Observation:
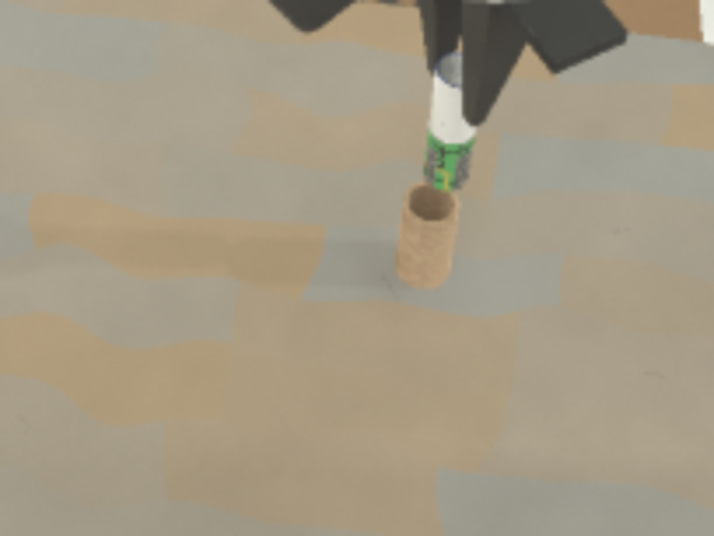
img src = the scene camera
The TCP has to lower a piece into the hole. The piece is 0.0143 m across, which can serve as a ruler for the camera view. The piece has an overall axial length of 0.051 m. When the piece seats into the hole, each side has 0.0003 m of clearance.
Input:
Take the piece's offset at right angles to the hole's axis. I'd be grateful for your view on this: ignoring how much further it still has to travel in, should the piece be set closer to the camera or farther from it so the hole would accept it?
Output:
closer
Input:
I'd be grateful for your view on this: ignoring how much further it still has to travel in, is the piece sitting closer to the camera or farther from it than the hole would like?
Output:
farther
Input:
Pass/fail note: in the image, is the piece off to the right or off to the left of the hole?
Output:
Off to the right
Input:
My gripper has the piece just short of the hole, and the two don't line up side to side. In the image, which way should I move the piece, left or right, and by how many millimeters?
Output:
Left, 3.4 mm
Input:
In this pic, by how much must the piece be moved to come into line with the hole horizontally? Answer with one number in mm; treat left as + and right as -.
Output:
+3.4 mm
